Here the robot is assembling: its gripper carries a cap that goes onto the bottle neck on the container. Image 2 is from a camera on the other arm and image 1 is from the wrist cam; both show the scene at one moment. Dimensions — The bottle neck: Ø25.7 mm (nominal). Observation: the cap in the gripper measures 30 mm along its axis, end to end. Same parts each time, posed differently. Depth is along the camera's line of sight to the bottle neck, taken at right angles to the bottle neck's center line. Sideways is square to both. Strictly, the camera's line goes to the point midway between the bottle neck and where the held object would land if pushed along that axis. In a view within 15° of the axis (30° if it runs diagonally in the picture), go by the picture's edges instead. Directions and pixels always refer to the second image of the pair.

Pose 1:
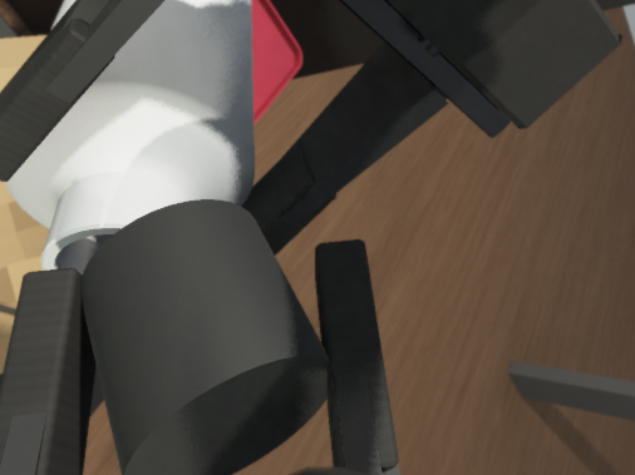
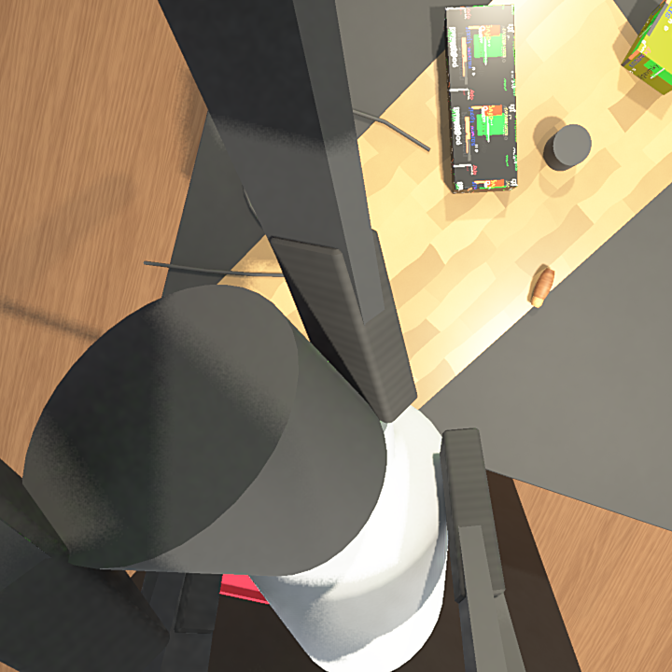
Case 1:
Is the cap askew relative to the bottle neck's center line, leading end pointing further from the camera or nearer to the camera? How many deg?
Further, 10°
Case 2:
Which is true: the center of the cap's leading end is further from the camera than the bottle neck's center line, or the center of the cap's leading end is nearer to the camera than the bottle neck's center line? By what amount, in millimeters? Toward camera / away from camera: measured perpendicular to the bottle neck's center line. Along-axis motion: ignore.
Nearer, 13.8 mm
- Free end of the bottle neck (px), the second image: (327, 415)

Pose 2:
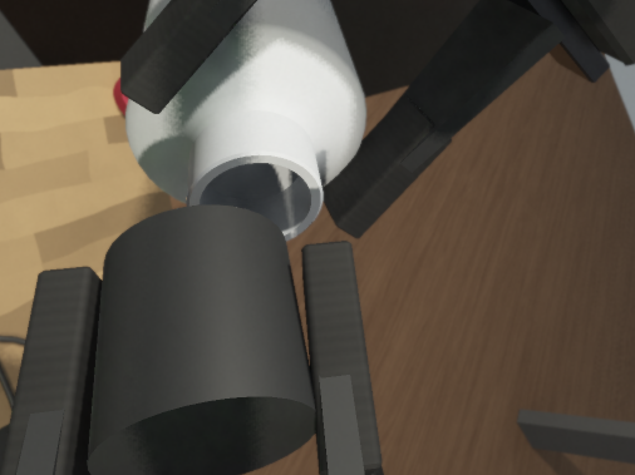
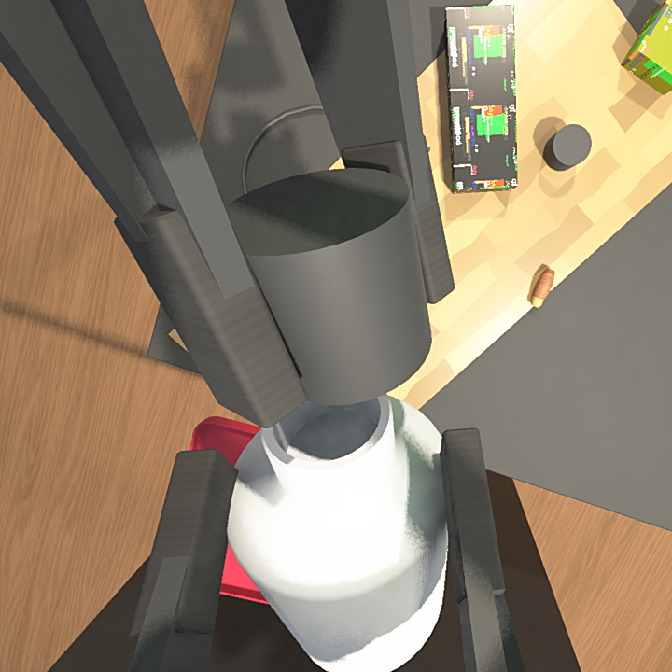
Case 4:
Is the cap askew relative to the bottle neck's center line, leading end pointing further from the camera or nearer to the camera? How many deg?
Nearer, 4°
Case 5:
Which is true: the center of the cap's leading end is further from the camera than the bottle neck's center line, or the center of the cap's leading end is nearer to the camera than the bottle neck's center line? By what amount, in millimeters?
Further, 7.0 mm
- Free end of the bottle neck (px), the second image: (327, 415)

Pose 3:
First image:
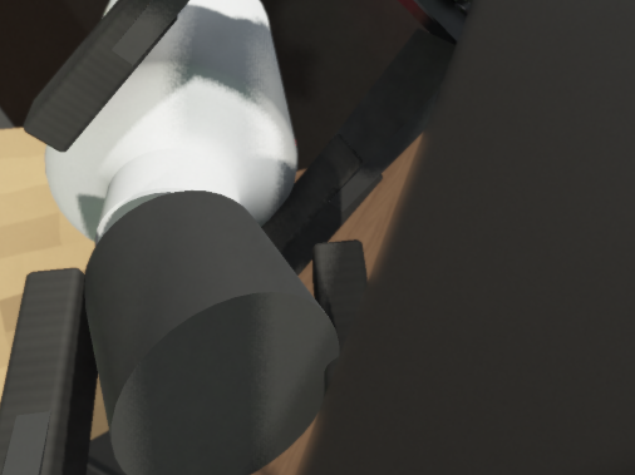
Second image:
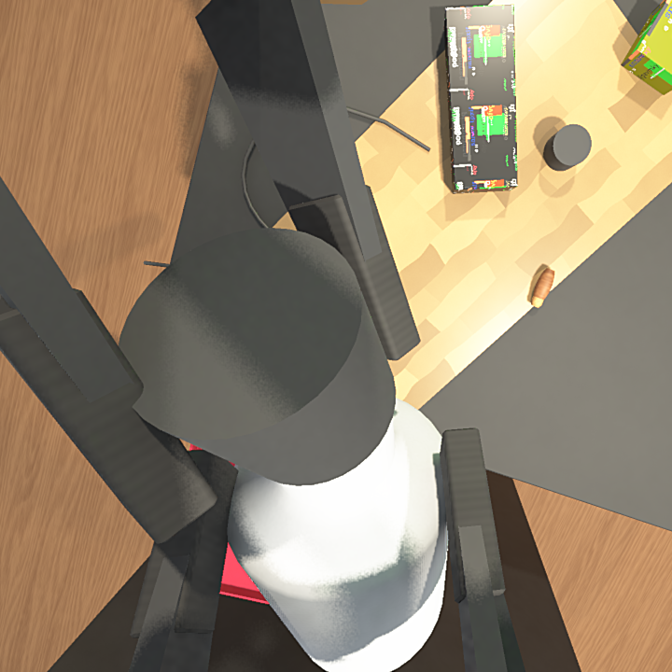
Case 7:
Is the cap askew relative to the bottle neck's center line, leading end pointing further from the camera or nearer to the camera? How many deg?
Further, 16°
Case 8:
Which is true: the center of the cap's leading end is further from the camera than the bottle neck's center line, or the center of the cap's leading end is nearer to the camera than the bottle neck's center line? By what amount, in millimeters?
Nearer, 1.1 mm
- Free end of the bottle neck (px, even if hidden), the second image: (327, 415)

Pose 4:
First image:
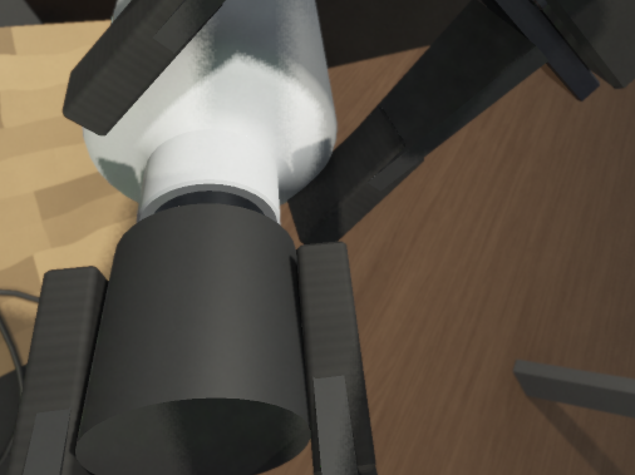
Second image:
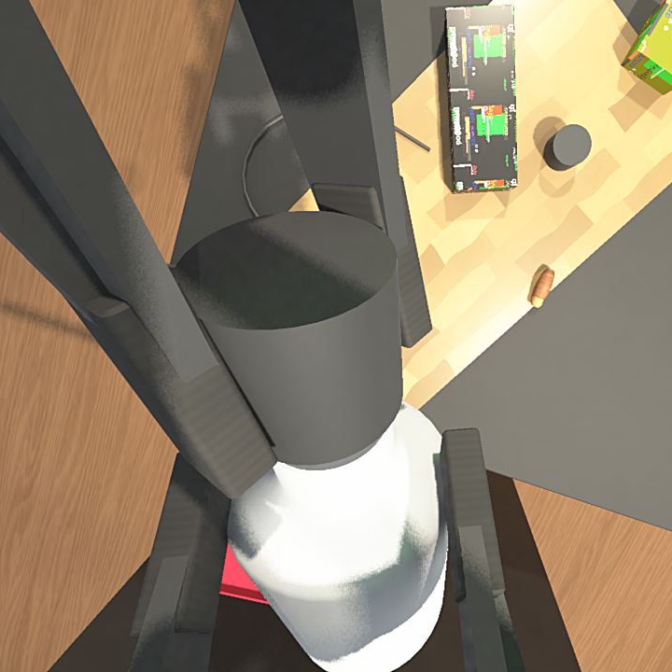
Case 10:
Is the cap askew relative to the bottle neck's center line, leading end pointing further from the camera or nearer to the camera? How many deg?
0°
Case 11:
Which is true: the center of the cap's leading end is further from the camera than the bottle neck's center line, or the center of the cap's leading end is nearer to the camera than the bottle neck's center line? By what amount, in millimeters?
0.0 mm
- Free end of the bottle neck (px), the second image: (327, 415)

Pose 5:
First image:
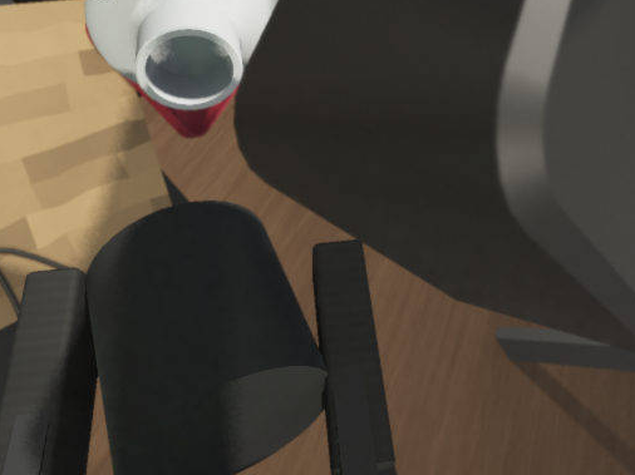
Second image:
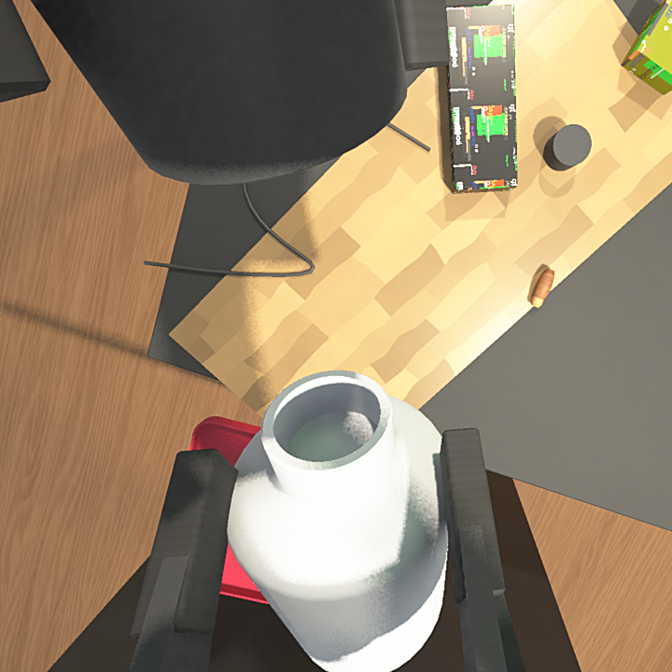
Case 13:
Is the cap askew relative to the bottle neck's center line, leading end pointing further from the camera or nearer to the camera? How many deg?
Further, 6°
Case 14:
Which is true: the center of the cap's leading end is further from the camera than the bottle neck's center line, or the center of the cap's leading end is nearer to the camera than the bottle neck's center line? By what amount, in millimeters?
Further, 0.7 mm
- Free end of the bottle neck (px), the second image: (327, 415)
